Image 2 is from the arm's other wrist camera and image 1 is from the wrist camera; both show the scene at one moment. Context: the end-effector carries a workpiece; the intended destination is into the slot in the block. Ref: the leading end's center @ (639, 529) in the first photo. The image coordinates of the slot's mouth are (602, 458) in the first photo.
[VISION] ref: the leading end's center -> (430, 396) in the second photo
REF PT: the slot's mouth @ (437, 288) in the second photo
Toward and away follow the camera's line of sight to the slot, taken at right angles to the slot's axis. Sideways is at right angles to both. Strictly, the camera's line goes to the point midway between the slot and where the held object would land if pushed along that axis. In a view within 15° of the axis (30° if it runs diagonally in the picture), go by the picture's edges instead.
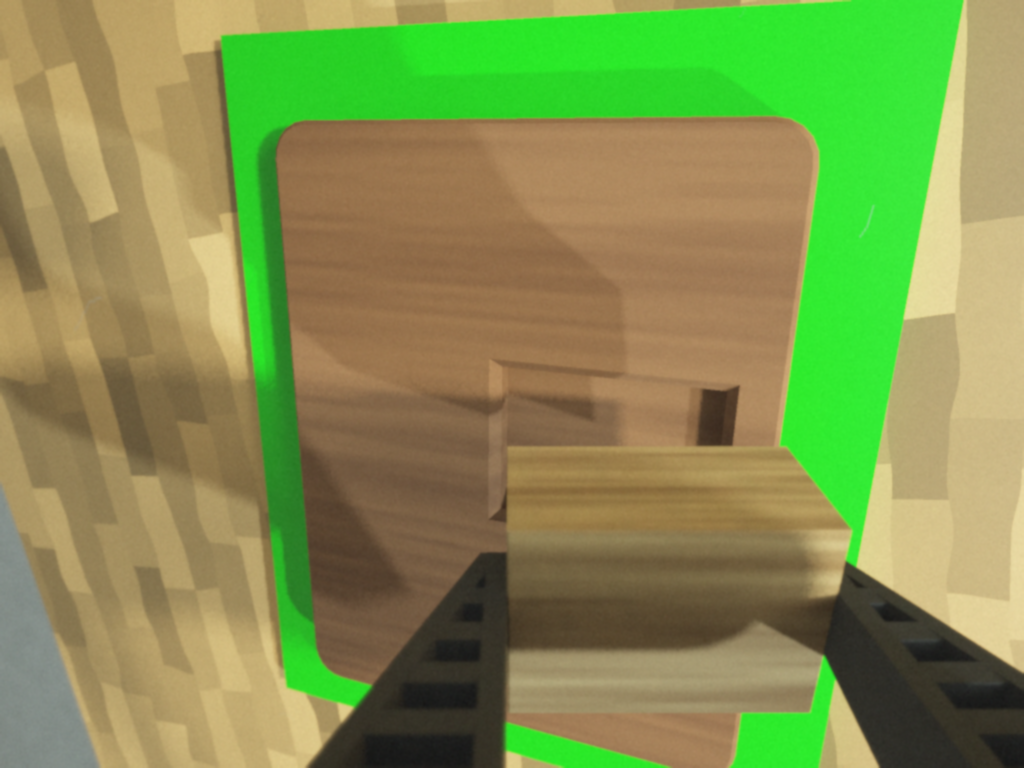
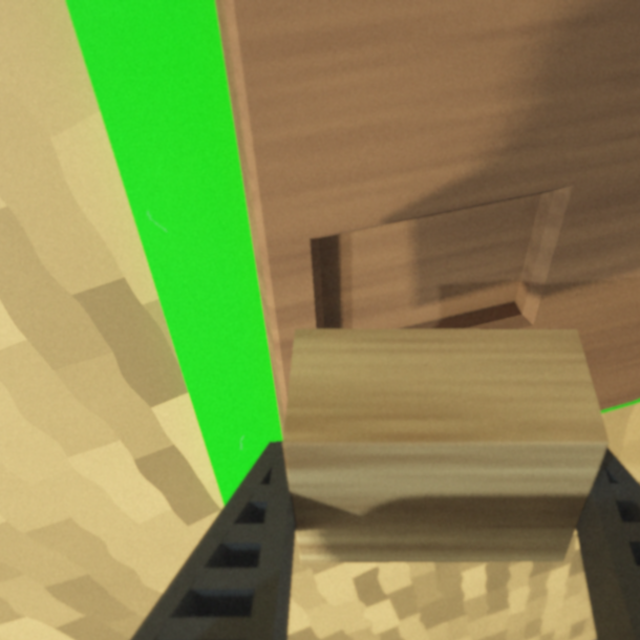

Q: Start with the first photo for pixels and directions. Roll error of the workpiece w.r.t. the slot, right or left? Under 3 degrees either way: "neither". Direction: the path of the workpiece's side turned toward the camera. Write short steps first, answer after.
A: Across its leading end, its midline runs from (507, 529) to (770, 529)
Matched to the slot, that would run from (507, 529) to (770, 529)
So it's rolled about 0°
So: neither

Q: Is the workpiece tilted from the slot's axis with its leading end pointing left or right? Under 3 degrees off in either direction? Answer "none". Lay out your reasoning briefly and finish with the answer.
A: Leading end at (639, 529)
20 mm back along its center line: (665, 618)
If it were straight, that would be at (616, 600)
The difference has a component of 53.0 px right
At about 7.93 px/mm, that's 53.0 / 7.93 = 6.7 mm
Its back end leans asin(6.7 / 20) = 20° that way, so its leading end points left
So: left

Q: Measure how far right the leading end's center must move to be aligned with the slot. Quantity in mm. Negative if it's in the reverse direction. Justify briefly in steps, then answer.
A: Leading end at (639, 529), slot at (602, 458)
Gap along the axis ≈ 23.7 mm
Pushed straight in, it lands at (658, 470)
Its miss has a component of 56.1 px right
Scale that way ≈ 5.32 px/mm
Offset = 56.1 / 5.32 = 10.5 mm
So: -10.5
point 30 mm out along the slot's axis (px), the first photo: (563, 531)
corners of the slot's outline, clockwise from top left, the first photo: (498, 369), (726, 394), (709, 549), (497, 512)
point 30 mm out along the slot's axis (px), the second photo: (506, 412)
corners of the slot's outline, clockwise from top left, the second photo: (322, 245), (559, 197), (526, 321), (329, 369)
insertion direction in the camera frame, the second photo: [-0.33, -0.76, 0.56]
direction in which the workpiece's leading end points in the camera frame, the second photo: [-0.02, -0.74, 0.67]
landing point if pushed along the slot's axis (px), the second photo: (383, 297)

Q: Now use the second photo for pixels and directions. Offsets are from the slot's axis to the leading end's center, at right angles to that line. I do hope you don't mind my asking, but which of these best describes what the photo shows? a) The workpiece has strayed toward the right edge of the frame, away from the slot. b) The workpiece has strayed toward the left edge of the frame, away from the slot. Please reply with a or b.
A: b

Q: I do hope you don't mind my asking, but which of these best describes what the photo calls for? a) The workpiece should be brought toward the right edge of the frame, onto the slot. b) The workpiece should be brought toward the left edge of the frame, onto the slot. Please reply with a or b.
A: a

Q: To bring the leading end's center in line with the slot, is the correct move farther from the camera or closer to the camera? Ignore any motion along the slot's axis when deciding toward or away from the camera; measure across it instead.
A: farther
